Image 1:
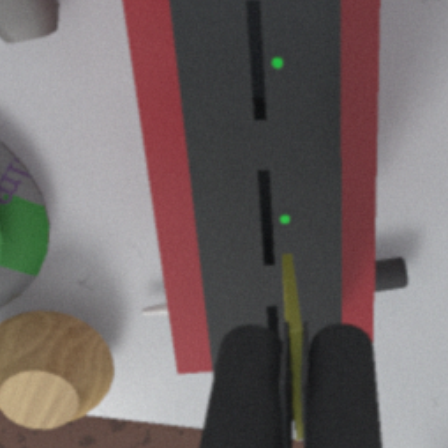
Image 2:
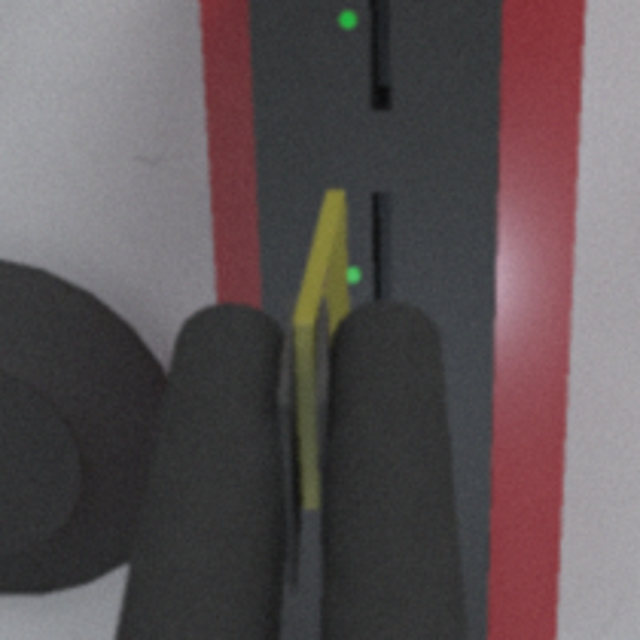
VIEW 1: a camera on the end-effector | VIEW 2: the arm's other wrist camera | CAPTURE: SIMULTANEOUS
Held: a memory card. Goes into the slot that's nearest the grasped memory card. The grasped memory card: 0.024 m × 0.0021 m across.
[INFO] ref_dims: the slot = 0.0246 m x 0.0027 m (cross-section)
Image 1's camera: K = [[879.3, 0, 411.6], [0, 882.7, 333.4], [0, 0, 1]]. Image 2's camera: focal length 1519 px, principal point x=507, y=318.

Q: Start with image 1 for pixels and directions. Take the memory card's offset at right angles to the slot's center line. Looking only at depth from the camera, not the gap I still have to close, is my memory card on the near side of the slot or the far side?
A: It's on the far side.
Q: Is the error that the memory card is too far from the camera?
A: Yes
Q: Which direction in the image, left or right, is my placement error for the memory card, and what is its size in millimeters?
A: Right, 3.2 mm
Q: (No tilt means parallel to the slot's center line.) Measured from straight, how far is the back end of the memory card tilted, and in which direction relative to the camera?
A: 6°, toward the camera
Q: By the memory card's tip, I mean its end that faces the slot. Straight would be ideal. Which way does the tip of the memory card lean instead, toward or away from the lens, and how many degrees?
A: Away from the lens, 6°
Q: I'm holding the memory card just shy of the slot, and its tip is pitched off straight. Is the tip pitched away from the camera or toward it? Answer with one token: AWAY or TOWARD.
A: AWAY
